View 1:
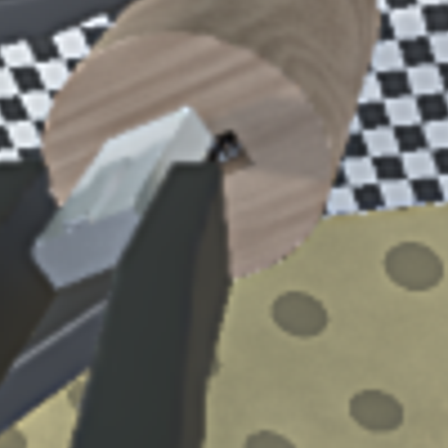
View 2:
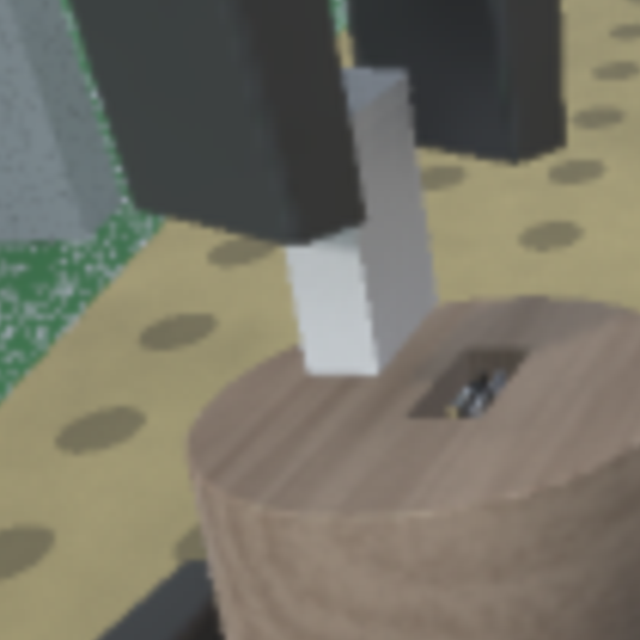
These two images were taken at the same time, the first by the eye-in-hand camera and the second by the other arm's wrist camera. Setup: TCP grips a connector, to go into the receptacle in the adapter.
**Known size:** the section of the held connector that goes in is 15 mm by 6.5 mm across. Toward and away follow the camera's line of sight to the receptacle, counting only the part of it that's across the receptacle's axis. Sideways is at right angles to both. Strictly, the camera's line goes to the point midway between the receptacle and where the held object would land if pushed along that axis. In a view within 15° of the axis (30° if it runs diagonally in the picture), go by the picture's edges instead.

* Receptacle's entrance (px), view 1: [200, 164]
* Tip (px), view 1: [161, 139]
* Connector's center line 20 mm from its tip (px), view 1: [107, 225]
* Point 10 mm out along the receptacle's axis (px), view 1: [180, 202]
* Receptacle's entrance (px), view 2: [472, 381]
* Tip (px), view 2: [376, 338]
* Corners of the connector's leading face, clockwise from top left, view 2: [374, 303], [438, 304], [379, 376], [307, 375]
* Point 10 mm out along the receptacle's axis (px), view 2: [458, 286]
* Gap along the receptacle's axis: 4.7 mm
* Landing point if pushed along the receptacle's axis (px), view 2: [383, 382]
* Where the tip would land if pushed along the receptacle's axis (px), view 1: [171, 122]
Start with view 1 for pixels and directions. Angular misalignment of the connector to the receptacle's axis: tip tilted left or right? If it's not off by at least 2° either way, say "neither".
neither
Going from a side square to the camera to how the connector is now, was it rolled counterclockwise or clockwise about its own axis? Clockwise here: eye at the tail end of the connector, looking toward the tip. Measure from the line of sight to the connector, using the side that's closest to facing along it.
Clockwise
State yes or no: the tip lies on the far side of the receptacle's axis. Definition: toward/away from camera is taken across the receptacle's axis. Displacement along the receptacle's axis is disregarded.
No
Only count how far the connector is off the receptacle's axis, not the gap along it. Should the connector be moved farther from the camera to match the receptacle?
Yes
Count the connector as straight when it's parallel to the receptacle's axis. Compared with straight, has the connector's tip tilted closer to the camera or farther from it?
Closer to the camera.
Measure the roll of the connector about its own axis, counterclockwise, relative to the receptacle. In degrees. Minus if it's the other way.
+1
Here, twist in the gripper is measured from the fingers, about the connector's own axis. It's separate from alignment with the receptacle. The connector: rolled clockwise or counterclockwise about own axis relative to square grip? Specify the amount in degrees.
Counterclockwise, 27°
